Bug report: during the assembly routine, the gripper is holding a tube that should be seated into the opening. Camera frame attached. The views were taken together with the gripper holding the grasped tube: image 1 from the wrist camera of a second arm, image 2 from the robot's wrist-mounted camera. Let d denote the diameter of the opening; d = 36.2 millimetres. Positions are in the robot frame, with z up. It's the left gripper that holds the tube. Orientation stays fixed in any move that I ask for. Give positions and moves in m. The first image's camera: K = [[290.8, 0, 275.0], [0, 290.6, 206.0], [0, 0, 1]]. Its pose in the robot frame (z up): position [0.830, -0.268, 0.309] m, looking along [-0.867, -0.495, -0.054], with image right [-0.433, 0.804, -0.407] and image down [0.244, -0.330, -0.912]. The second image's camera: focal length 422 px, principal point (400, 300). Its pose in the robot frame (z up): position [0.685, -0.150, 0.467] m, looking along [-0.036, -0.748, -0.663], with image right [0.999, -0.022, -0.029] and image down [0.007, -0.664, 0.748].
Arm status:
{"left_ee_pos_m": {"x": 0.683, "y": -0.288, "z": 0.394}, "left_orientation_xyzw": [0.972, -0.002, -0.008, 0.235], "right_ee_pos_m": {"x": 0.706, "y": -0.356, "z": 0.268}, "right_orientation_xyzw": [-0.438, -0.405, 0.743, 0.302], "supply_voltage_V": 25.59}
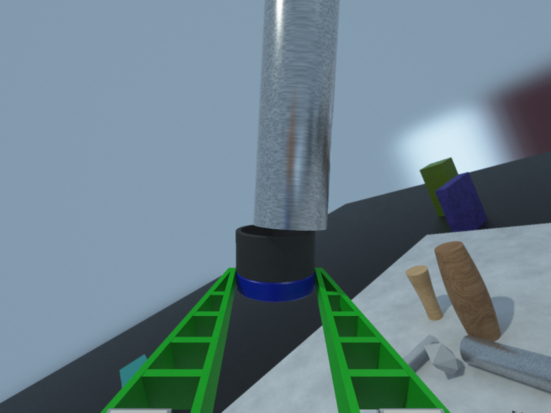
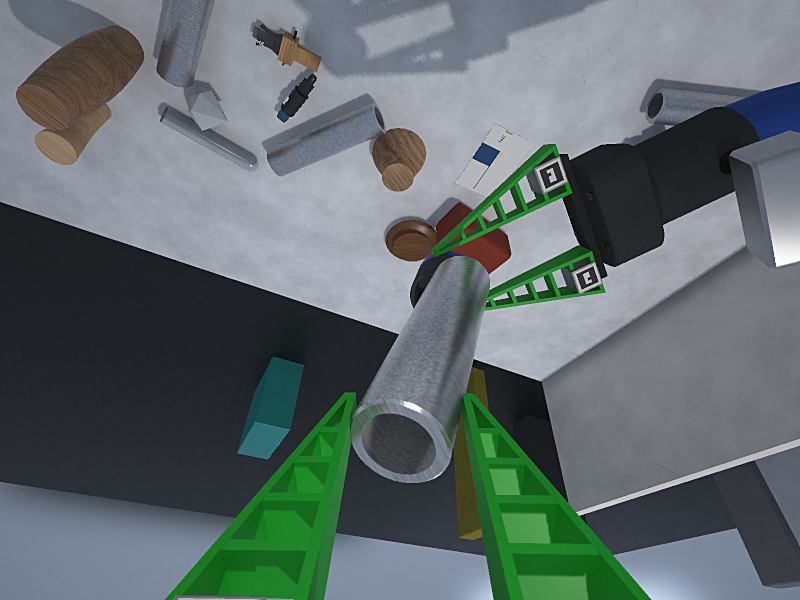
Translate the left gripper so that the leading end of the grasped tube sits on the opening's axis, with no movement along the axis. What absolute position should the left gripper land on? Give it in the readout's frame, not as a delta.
{"x": 0.672, "y": -0.301, "z": 0.397}
